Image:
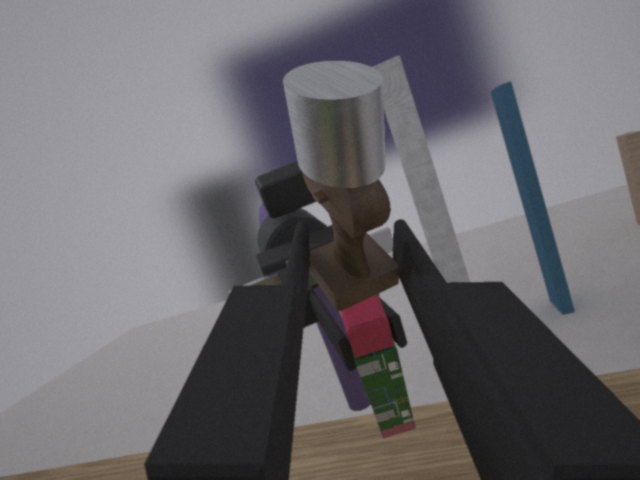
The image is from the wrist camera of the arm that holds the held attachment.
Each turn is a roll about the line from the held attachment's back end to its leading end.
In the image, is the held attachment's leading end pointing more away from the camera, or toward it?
Away
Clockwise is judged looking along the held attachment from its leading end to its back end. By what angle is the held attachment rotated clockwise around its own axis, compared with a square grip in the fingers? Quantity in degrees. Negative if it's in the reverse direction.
26
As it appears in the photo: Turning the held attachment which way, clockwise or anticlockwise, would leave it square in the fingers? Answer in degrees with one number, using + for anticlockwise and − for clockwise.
-26
